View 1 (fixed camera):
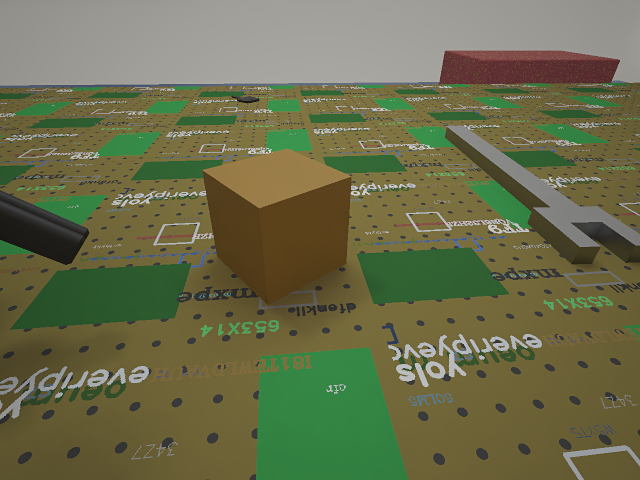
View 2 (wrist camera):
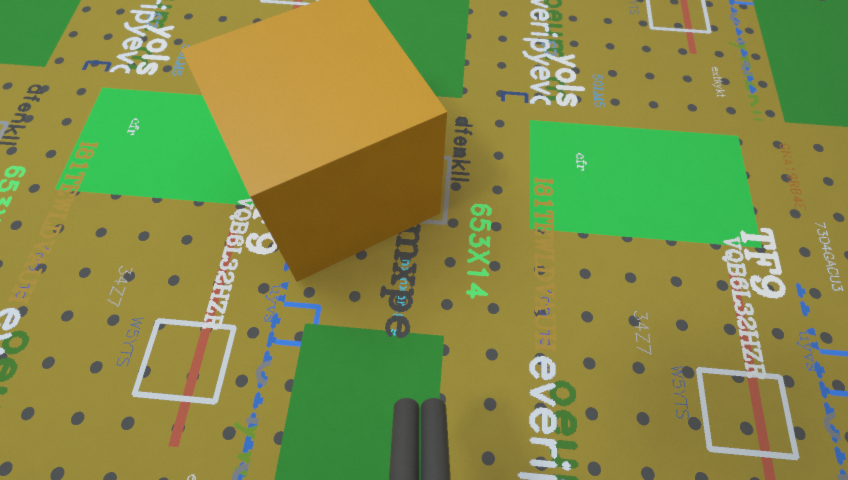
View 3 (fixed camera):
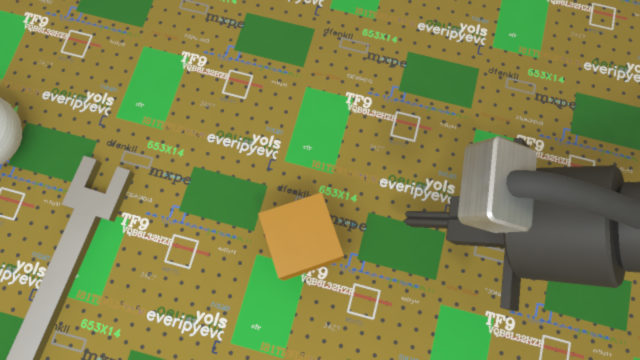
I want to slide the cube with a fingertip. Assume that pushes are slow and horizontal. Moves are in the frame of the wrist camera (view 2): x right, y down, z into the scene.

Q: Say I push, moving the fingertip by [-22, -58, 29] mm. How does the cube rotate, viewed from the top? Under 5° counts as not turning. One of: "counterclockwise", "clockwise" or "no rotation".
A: no rotation

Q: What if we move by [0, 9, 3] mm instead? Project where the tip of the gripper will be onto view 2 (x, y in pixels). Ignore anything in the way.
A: [420, 460]

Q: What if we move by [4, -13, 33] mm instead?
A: [436, 333]

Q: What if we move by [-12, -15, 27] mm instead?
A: [374, 327]
